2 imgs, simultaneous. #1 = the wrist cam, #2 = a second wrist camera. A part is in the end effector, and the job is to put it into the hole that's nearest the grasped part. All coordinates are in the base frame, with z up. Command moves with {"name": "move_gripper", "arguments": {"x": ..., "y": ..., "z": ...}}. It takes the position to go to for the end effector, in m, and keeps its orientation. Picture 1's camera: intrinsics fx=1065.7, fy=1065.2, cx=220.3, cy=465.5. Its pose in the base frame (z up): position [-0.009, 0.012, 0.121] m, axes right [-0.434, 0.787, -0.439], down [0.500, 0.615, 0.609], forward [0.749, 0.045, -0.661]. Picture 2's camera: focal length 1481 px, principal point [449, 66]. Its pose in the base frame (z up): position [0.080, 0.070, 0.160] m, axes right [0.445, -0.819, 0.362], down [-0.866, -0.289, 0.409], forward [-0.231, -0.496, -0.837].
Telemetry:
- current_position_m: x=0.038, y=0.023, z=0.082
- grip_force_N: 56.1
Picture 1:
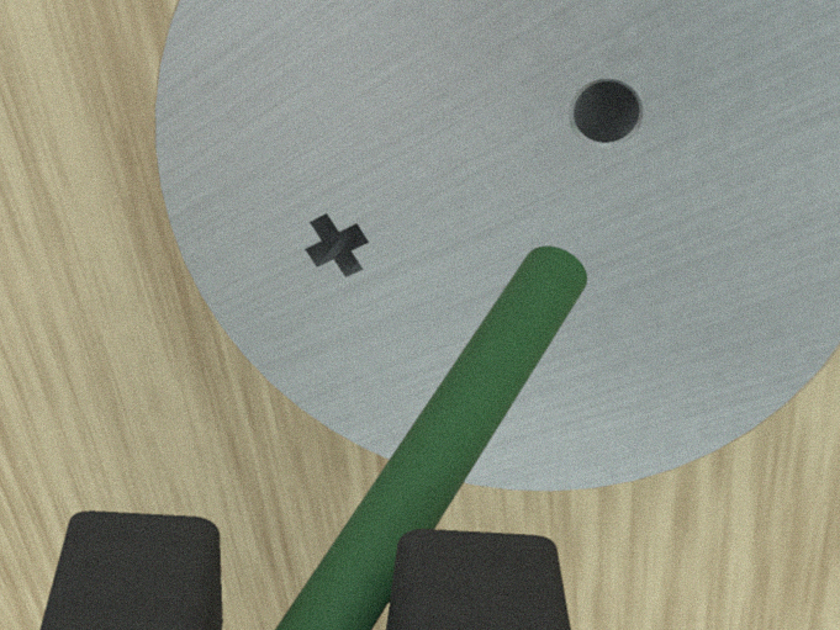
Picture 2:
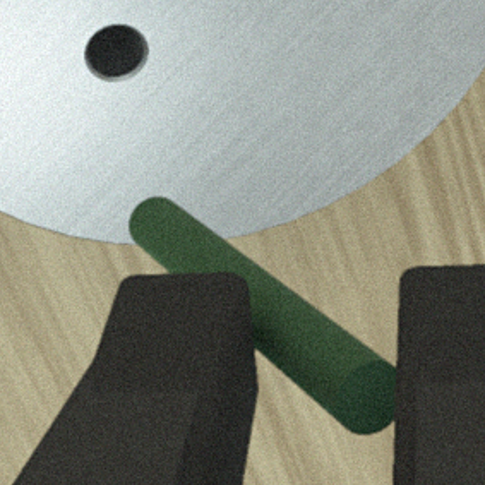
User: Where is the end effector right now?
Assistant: x=0.038, y=0.023, z=0.082
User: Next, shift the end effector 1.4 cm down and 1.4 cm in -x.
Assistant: {"name": "move_gripper", "arguments": {"x": 0.024, "y": 0.023, "z": 0.068}}
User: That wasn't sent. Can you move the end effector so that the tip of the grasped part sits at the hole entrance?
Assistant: {"name": "move_gripper", "arguments": {"x": 0.040, "y": 0.022, "z": 0.051}}
